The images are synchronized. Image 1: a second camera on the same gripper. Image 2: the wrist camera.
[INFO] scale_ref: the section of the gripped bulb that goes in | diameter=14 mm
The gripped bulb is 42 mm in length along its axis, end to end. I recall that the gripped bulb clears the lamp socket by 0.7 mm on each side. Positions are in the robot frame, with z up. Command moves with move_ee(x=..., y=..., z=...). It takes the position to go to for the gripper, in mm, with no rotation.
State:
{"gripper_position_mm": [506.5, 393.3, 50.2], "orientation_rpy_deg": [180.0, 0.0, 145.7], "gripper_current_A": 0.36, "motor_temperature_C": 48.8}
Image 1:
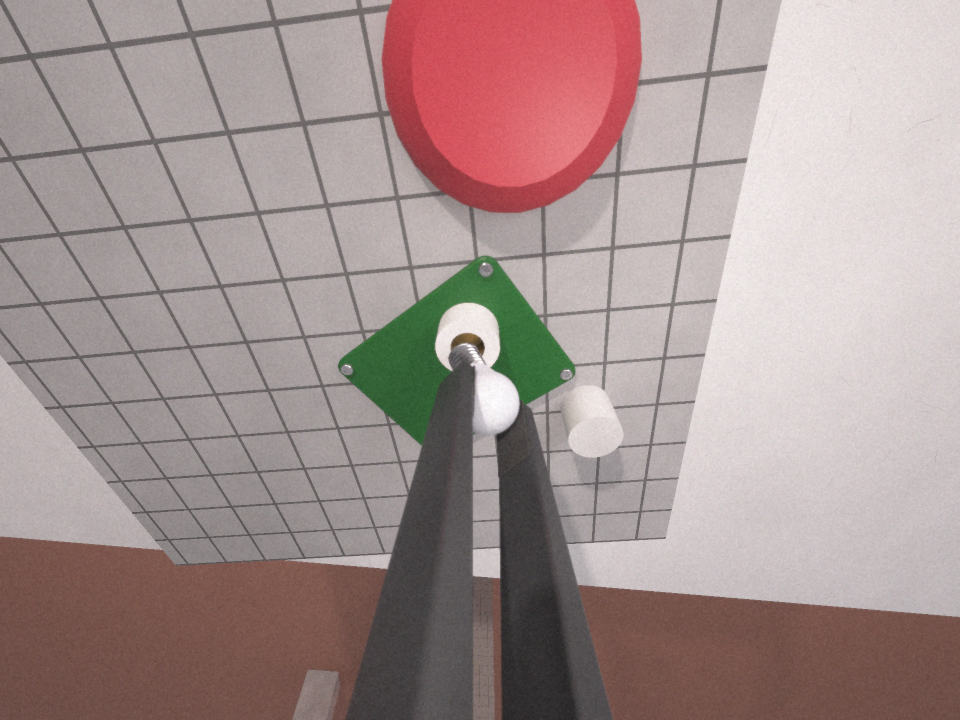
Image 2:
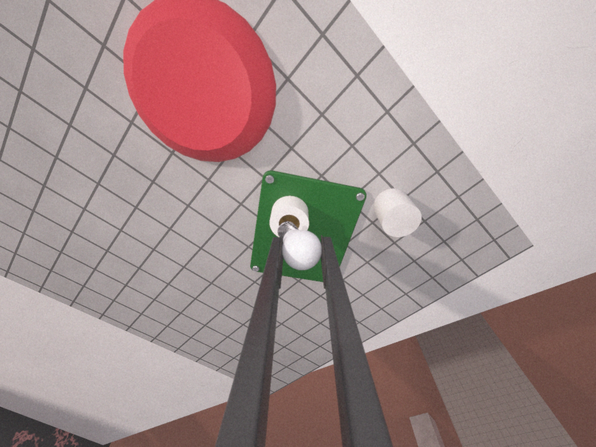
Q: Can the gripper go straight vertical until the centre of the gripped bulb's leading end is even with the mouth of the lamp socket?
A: move_ee(x=506.5, y=393.3, z=43.0)
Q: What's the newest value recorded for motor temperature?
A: 48.8 C
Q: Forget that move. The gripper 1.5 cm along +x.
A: move_ee(x=521.5, y=393.3, z=50.2)
